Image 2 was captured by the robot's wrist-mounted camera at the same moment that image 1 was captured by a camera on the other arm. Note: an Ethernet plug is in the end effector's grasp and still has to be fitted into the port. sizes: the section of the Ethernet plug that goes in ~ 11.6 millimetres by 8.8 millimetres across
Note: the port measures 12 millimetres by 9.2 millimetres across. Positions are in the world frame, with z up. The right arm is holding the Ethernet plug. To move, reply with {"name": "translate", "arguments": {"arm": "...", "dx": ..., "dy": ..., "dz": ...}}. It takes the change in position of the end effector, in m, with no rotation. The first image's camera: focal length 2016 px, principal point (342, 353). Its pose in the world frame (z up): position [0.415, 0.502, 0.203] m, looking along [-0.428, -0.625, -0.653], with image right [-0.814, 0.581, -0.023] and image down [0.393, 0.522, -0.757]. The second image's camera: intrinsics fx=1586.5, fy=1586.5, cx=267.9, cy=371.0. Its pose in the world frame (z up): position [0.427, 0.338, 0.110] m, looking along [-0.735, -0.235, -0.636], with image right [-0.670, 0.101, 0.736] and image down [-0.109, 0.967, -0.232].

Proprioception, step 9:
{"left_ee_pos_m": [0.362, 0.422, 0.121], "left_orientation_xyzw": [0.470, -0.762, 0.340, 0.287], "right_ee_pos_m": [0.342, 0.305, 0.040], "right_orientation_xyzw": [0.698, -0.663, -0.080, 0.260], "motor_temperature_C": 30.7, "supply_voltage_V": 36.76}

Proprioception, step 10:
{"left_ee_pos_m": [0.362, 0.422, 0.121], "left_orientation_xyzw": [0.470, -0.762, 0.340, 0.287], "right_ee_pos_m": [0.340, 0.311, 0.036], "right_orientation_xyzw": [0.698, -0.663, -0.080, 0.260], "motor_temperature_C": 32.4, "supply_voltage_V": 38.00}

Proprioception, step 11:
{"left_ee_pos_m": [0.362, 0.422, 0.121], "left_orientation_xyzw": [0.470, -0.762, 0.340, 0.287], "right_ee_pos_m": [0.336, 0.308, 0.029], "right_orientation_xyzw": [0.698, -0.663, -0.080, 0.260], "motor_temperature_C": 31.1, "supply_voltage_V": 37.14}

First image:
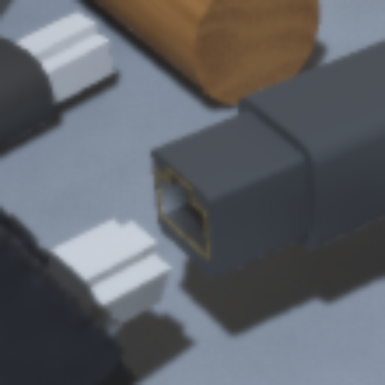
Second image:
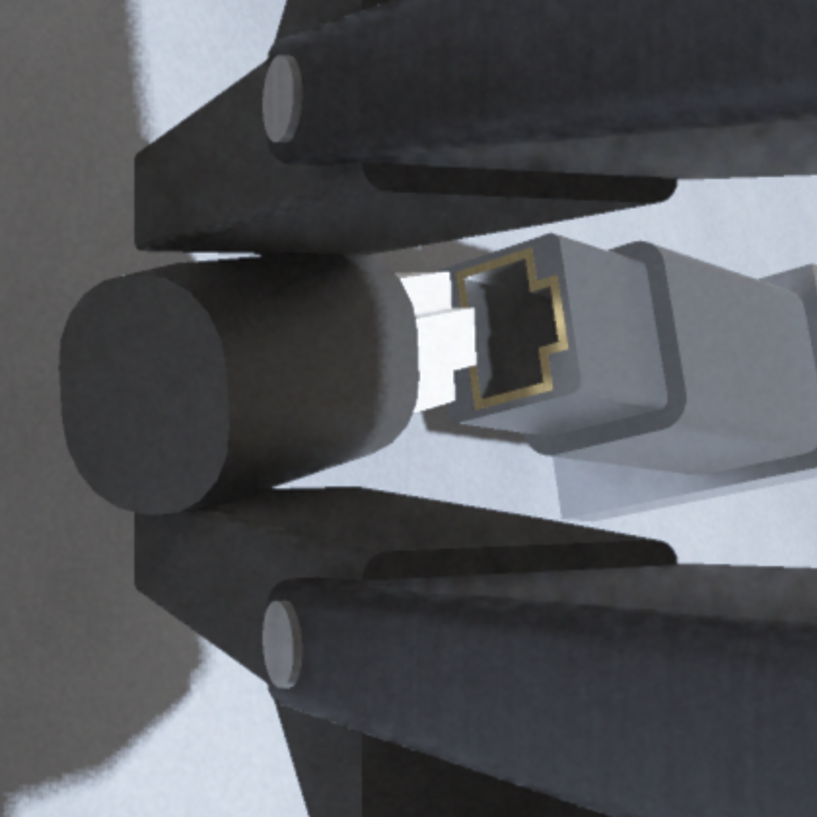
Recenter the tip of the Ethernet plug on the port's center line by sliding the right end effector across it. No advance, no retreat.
{"name": "translate", "arguments": {"arm": "right", "dx": 0.000, "dy": -0.001, "dz": 0.004}}

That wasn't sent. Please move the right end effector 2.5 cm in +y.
{"name": "translate", "arguments": {"arm": "right", "dx": 0.000, "dy": 0.025, "dz": 0.000}}
